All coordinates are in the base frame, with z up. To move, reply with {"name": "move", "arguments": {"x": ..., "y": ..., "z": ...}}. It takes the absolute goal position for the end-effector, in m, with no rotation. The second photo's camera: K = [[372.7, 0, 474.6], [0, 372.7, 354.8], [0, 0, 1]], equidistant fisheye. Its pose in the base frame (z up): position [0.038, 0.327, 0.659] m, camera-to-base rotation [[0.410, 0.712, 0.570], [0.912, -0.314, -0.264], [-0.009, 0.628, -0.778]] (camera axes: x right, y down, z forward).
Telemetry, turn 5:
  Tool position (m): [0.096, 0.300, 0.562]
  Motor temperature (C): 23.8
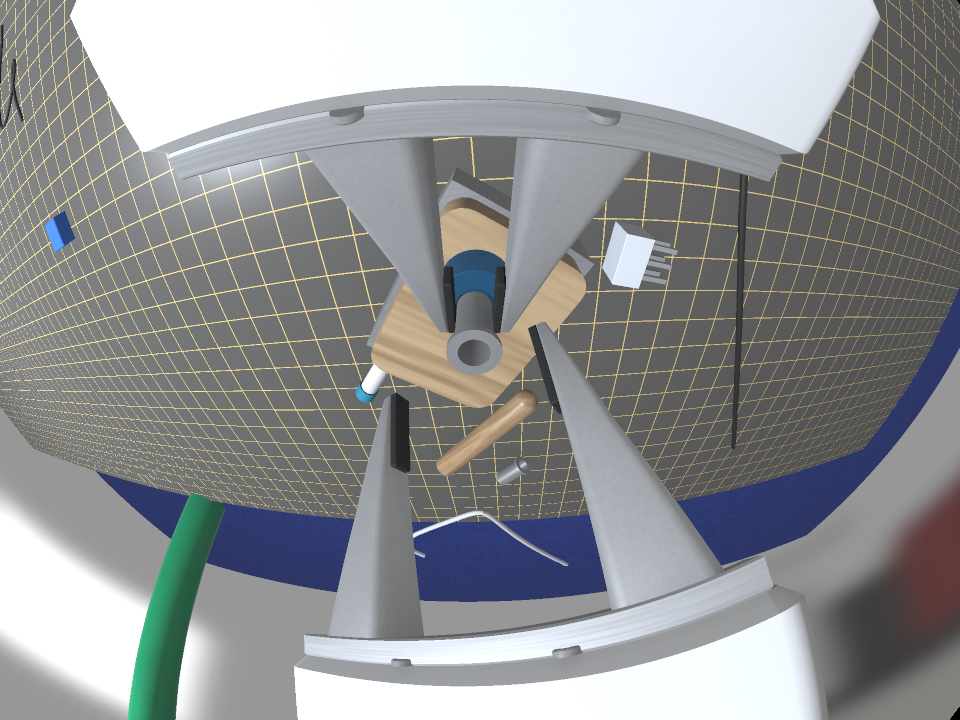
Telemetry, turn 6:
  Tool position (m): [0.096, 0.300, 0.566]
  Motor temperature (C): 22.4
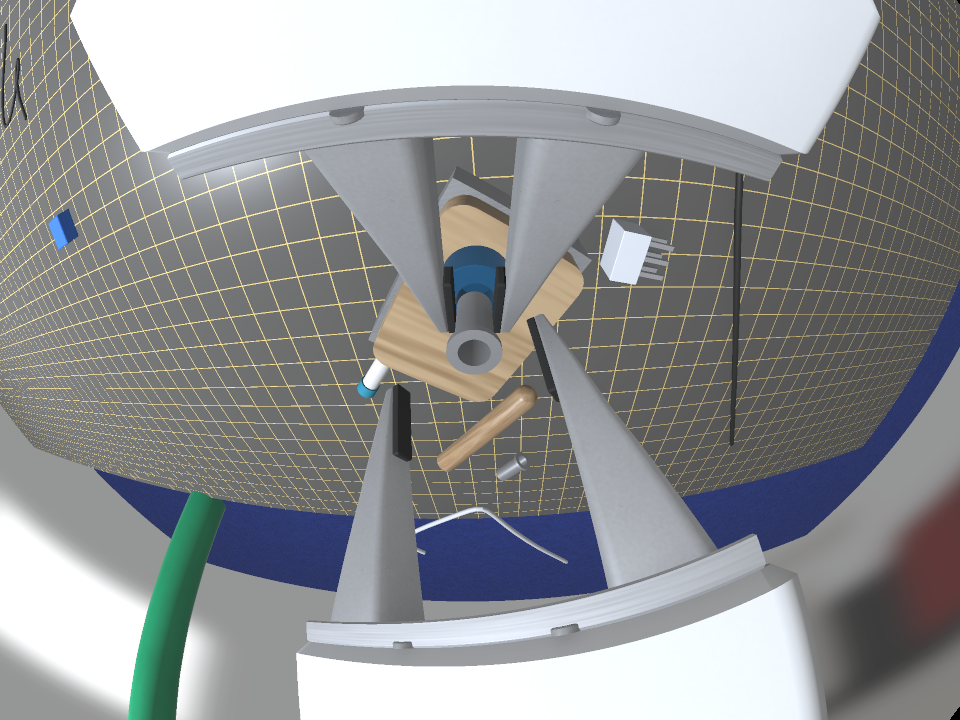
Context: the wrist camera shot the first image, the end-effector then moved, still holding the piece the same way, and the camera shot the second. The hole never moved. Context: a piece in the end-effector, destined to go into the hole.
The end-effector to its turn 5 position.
{"name": "move", "arguments": {"x": 0.096, "y": 0.300, "z": 0.562}}
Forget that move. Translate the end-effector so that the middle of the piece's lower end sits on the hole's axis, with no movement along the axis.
{"name": "move", "arguments": {"x": 0.098, "y": 0.300, "z": 0.566}}
